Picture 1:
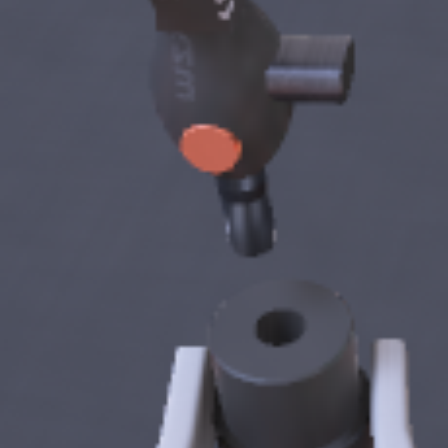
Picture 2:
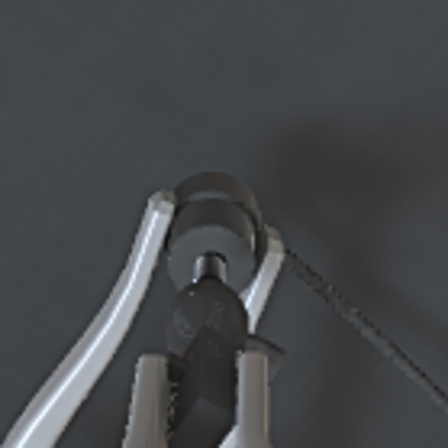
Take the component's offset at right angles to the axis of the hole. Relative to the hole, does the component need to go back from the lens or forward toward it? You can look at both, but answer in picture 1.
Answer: Forward toward the lens, 4 mm.
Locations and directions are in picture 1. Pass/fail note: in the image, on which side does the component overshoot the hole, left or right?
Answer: Left
